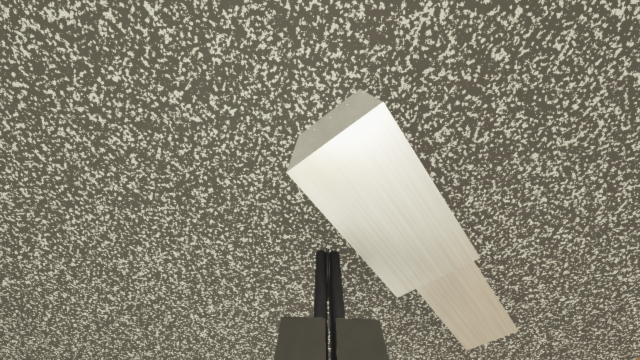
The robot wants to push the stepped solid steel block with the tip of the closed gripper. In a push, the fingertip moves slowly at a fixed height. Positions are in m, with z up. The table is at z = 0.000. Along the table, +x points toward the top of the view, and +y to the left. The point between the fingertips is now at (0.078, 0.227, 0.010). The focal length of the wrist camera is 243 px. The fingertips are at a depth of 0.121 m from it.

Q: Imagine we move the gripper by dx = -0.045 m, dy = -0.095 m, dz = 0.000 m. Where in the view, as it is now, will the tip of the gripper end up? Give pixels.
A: (492, 322)

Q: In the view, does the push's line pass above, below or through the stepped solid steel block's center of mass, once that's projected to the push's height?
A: Below it

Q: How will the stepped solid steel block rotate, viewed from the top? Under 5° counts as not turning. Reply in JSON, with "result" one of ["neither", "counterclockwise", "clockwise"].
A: {"result": "counterclockwise"}
